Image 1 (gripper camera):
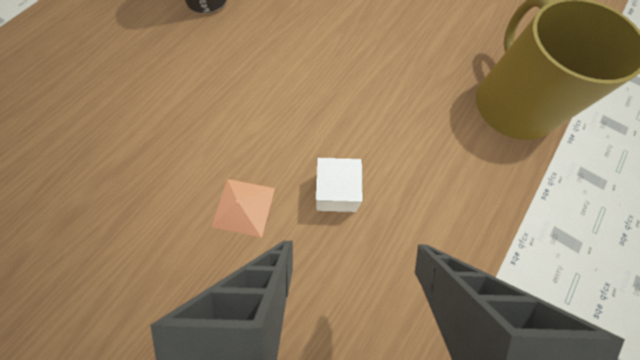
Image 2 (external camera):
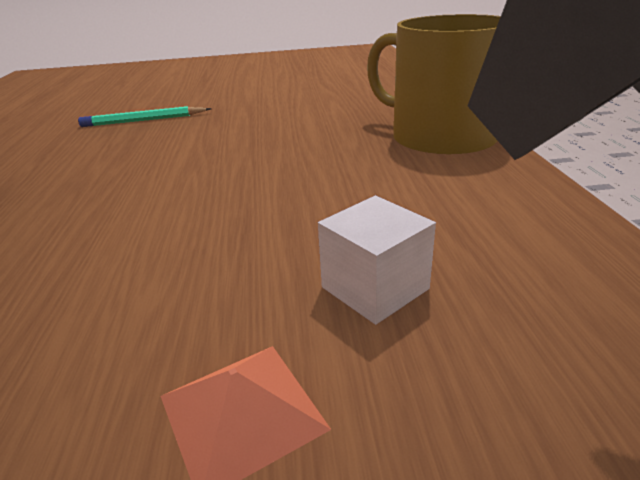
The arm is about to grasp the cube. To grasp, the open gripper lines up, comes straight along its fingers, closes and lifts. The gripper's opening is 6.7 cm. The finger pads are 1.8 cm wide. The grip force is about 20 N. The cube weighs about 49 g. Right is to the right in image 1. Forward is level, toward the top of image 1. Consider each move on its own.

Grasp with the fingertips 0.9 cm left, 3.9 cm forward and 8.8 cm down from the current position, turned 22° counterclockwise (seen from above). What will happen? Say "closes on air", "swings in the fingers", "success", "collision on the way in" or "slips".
slips

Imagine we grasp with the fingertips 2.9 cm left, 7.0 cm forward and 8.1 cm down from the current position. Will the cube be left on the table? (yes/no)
yes

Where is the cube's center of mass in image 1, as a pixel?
(338, 186)

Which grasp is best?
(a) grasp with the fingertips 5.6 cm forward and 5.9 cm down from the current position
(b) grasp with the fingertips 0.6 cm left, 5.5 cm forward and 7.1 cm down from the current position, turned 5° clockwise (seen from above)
(b)

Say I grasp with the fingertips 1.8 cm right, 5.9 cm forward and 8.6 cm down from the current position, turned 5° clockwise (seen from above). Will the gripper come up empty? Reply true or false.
true

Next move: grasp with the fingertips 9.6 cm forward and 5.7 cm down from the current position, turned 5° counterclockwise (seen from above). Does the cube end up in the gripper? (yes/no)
no

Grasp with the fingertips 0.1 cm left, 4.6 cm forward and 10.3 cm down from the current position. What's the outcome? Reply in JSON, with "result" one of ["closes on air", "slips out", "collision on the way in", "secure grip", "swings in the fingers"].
{"result": "collision on the way in"}

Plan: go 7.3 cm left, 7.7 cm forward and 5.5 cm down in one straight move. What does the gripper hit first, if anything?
Nothing

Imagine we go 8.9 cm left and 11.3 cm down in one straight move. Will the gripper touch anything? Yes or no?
Yes
